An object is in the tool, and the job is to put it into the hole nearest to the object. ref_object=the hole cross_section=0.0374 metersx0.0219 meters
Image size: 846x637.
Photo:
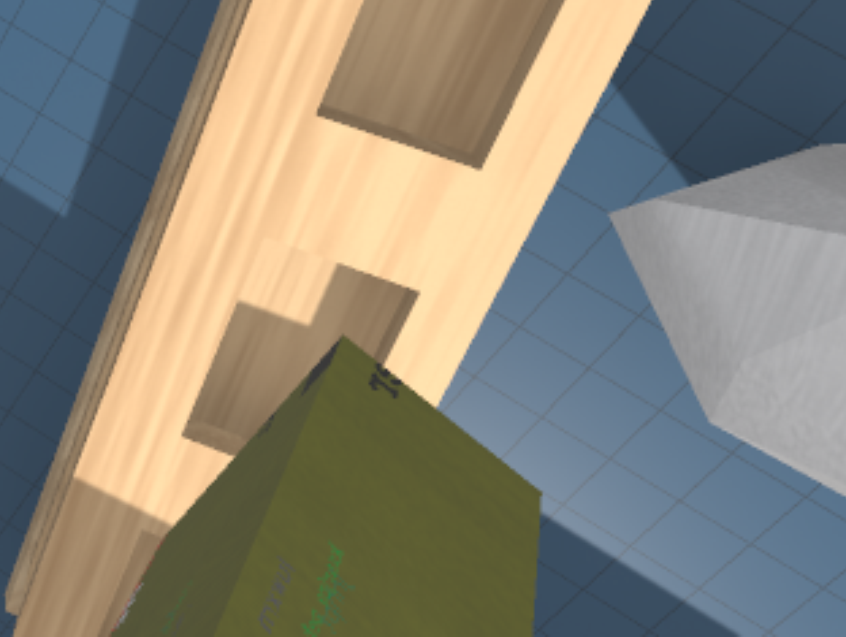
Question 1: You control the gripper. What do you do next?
Tilt the object's tail end 17° to the right and 7° further from the camera, pivoting on its tip. Turn it 12° anticlockwise, as seen from its tail end. Shift the object 2.6 mm to the left and 12.9 mm further from the camera. Then push it straight in.
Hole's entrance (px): [294, 368]
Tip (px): [331, 517]
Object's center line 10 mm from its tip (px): [307, 586]
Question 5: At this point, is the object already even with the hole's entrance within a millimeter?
No
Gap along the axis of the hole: 40.2 mm
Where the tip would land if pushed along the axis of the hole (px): [305, 290]
